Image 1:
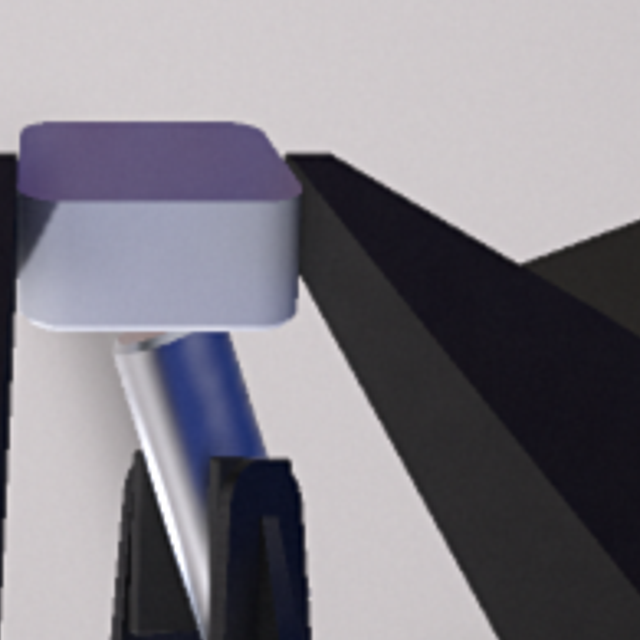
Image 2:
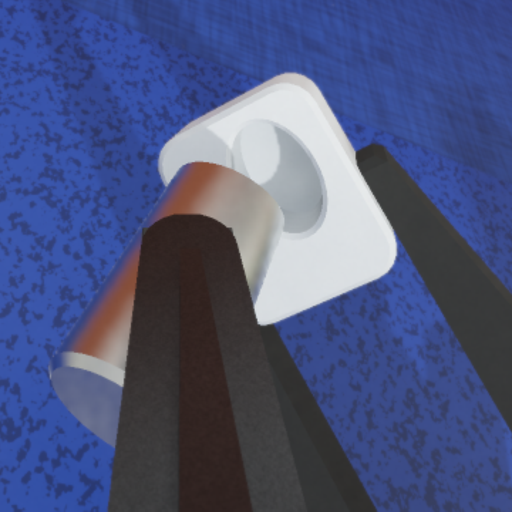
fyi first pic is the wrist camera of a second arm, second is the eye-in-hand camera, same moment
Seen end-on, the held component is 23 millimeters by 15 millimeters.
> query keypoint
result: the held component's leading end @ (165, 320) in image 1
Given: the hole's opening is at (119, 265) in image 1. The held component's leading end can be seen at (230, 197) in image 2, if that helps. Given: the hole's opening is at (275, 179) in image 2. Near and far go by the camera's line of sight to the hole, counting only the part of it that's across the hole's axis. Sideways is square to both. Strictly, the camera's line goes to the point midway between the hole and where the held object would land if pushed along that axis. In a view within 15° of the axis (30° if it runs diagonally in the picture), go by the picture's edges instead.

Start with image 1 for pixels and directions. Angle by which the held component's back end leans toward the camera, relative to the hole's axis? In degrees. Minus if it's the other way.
+11
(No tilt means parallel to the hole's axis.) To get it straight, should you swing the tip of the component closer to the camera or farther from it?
closer
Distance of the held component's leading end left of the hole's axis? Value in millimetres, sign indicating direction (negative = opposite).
-7.1
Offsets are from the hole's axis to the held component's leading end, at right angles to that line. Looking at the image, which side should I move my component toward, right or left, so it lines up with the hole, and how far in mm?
Left, 7.1 mm
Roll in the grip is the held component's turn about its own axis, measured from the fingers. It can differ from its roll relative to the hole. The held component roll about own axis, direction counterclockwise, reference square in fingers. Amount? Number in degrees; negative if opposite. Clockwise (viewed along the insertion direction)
-16
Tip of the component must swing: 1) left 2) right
2
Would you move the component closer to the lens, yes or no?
Yes
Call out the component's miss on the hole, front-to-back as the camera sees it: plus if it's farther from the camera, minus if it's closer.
+3.4 mm
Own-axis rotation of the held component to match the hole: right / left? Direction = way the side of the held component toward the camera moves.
right
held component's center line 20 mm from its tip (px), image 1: (204, 443)
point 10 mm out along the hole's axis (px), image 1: (119, 326)
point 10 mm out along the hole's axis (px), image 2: (270, 193)
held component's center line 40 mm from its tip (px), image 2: (144, 363)
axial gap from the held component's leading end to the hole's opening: 10.2 mm
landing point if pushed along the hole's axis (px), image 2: (238, 182)
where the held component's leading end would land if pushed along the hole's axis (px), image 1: (167, 258)
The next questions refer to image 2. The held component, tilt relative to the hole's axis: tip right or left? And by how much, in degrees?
right, 1°
